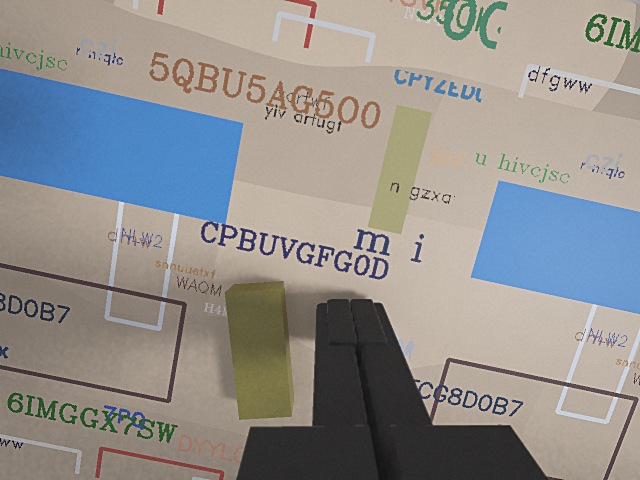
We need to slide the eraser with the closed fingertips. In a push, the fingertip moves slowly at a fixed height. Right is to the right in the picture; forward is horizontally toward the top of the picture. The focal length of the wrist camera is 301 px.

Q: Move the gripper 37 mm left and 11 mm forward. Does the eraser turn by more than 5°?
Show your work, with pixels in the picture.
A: The push goes from [349, 322] to [254, 295].
In the picture, it goes mostly left.
The center of mass is at [262, 349].
The push's line passes above the center of mass.
Pushing left, above the center of mass, turns it counterclockwise.
Answer: Yes
